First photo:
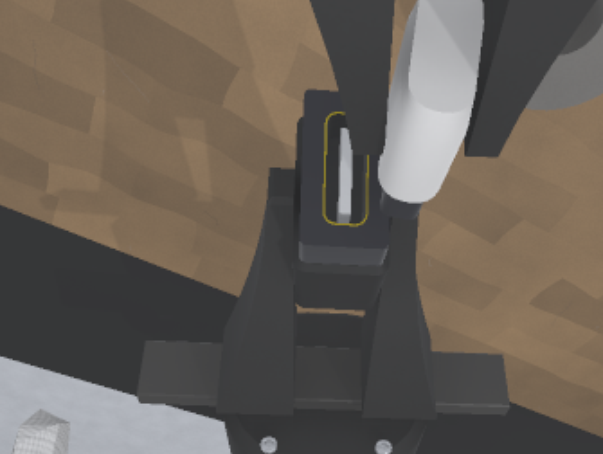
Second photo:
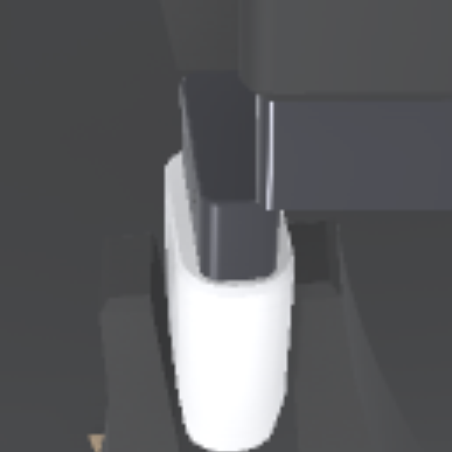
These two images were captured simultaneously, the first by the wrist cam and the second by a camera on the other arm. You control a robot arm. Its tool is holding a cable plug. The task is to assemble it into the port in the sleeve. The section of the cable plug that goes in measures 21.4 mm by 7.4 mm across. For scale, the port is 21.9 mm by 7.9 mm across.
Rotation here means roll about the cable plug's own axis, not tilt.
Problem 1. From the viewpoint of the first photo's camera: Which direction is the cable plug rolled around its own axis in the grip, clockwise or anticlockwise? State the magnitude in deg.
Clockwise, 7 degrees
